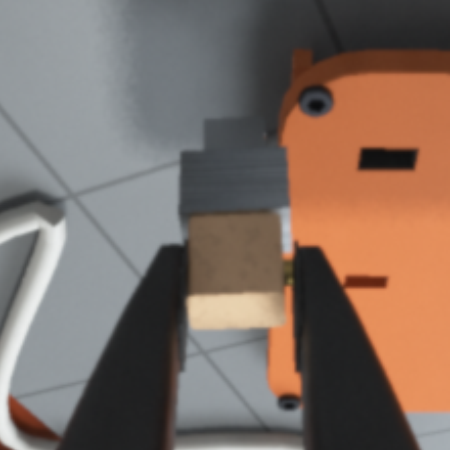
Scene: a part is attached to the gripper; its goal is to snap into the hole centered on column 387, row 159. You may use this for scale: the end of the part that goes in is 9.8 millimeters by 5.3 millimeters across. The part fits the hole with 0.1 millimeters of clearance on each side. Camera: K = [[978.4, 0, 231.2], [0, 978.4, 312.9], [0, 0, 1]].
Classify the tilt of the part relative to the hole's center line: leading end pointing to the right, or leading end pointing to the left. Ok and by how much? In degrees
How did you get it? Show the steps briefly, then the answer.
Leading end at [234, 129]
30 mm back along its center line: [236, 274]
If it were straight, that would be at [232, 273]
The difference has a component of 4.1 px to the right
At about 6.92 px/mm, that's 4.1 / 6.92 = 0.6 mm
Its back end leans asin(0.6 / 30) = 1° that way, so its leading end points to the left
So: 1° left

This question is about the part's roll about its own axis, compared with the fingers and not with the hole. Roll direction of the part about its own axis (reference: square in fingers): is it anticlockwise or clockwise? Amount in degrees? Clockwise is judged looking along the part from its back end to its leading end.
3° anticlockwise

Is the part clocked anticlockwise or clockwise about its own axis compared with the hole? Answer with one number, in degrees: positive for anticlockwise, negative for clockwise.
3

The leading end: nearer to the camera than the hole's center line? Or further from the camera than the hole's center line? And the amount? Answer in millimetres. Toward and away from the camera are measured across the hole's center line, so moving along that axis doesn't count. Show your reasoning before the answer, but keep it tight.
Leading end at [234, 129], hole at [387, 159]
Gap along the axis ≈ 3.4 mm
Pushed straight in, it lands at [235, 114]
Its miss has a component of 54.7 px nearer to the camera
Scale that way ≈ 4.37 px/mm
Offset = 54.7 / 4.37 = 12.5 mm
So: 12.5 mm nearer

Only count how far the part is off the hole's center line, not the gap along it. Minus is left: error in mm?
-25.1 mm

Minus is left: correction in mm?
25.1 mm
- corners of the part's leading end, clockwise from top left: [204, 118], [263, 116], [264, 139], [207, 141]
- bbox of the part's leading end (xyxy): [204, 116, 264, 141]
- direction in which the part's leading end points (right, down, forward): [-0.01, -0.81, 0.59]
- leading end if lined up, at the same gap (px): [389, 173]
